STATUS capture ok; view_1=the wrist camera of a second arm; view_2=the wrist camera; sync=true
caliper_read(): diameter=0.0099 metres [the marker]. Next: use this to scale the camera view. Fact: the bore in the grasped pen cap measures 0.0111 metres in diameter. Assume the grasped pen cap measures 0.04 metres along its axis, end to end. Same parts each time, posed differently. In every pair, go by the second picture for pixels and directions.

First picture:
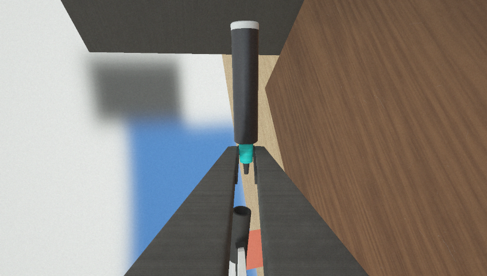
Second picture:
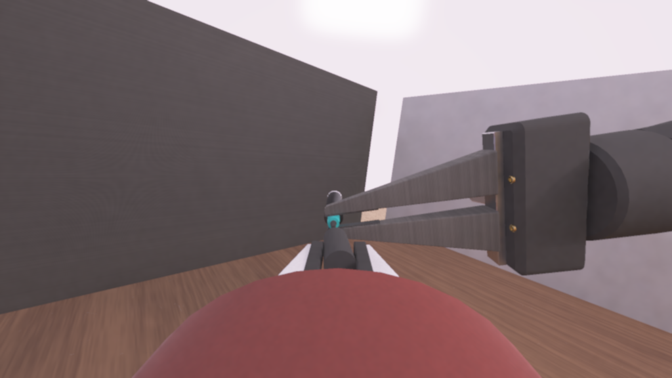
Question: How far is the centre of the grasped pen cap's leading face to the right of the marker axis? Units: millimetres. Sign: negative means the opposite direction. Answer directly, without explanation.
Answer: 1.5
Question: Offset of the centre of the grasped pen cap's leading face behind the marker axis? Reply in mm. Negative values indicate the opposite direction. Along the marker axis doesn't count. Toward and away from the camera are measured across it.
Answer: -3.9
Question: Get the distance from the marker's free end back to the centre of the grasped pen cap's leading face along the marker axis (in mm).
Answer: 28.6

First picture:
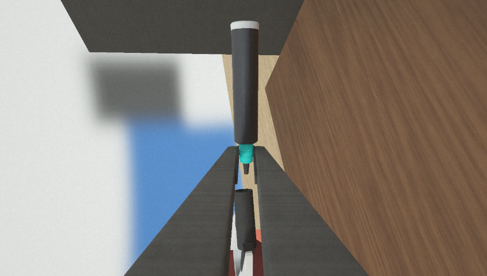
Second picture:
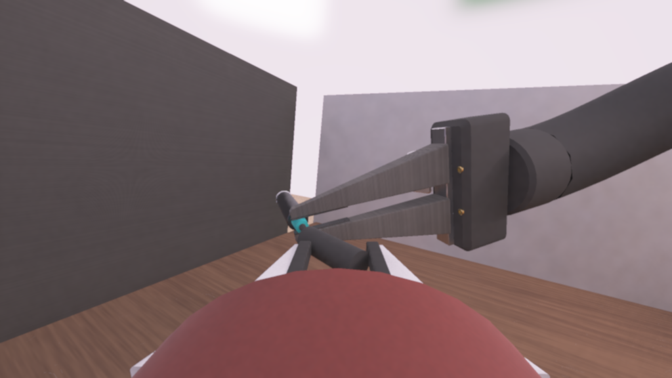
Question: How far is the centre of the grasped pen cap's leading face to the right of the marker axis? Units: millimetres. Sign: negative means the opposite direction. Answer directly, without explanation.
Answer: -2.3
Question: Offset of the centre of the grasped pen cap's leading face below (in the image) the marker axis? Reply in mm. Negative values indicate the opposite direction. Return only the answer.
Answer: -2.2
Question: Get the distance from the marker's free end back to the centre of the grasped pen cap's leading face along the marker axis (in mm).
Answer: 14.4

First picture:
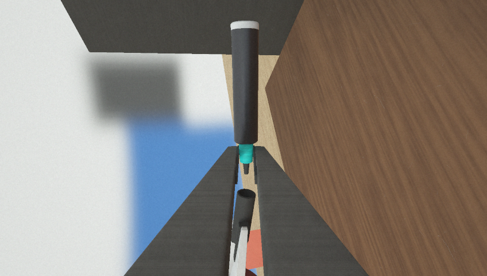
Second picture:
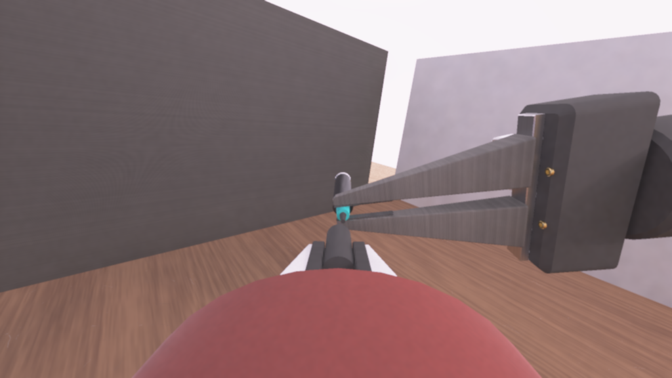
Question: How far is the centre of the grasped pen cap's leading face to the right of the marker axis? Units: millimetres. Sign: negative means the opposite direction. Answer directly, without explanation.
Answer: -2.6
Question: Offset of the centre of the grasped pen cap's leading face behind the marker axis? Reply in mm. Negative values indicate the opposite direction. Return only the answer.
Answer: 0.3
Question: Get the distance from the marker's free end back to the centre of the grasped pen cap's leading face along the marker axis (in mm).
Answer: 17.2

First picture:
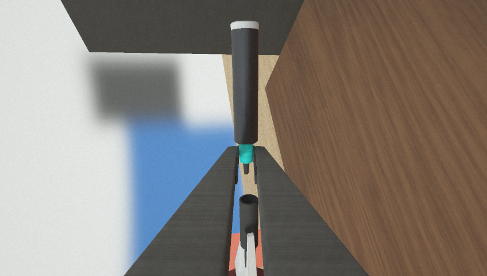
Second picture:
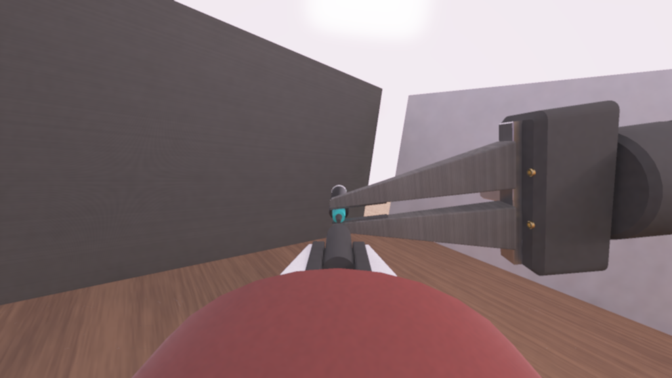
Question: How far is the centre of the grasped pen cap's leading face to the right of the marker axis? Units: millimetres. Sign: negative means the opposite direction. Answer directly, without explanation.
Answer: 0.1
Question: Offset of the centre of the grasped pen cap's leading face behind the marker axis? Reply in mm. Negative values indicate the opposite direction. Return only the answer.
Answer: 1.6
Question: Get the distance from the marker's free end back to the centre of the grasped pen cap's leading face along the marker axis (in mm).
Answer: 20.5

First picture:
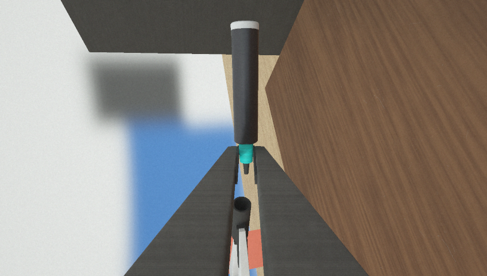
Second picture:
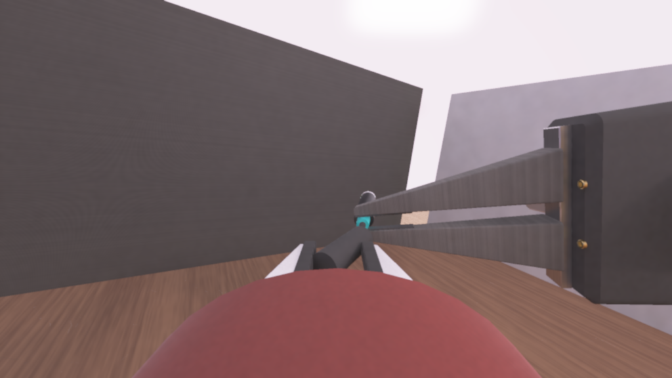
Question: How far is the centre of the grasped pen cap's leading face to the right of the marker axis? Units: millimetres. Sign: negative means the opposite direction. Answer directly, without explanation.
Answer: 1.0
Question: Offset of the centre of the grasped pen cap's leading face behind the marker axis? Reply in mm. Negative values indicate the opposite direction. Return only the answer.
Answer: -4.1
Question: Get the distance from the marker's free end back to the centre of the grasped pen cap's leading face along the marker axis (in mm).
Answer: 23.1
